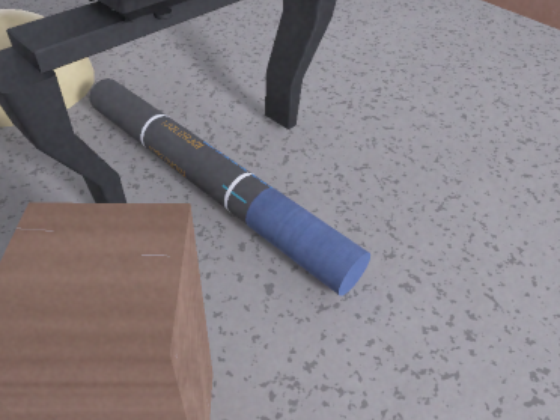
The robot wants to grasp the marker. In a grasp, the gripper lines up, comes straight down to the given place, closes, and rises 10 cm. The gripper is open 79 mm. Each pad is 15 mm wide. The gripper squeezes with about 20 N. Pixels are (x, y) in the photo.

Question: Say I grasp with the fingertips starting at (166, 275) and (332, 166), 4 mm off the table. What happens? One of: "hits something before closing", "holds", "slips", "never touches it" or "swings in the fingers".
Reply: holds
